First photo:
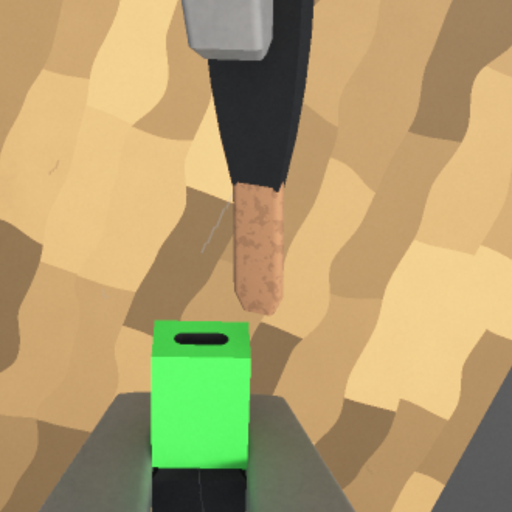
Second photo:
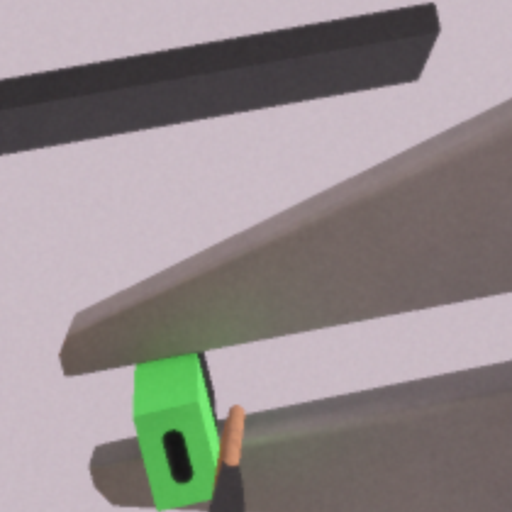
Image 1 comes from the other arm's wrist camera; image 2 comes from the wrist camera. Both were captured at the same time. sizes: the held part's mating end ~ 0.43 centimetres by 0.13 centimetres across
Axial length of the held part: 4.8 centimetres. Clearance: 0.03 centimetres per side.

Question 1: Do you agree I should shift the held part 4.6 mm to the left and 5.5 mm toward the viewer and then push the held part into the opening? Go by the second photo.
No. That move goes the wrong way. Swing the held part's rear end 6 degrees to the right and 3 degrees toward the viewer, pivoting on its leading end. Roll it 27 degrees anticlockwise, as seen from its rear end. Shift the held part 4.6 mm to the left and 5.5 mm away from the viewer. Then guide it straight in.
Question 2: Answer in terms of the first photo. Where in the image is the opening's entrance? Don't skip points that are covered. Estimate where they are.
(201, 338)
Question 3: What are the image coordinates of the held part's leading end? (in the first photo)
(258, 311)
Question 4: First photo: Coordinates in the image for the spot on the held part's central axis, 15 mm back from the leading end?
(257, 135)
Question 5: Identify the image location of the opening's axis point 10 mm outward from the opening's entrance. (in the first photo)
(202, 238)
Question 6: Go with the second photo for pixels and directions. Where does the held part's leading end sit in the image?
(233, 420)
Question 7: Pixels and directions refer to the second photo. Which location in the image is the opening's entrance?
(177, 457)
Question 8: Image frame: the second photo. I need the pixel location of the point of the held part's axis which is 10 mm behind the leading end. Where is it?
(225, 482)
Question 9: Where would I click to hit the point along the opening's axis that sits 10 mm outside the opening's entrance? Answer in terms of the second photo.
(178, 511)
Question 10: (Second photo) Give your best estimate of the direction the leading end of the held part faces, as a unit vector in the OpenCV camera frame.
[0.06, -0.24, 0.97]
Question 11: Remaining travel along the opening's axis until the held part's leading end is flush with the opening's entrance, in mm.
6.5 mm
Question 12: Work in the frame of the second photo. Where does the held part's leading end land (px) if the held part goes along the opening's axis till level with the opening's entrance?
(230, 389)
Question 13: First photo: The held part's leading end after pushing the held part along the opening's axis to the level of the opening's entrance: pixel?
(256, 377)
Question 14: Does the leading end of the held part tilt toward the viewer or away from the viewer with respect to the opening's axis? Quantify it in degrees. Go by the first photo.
Toward, 6 degrees
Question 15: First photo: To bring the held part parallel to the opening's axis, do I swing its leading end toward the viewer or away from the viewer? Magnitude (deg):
Away, 6 degrees
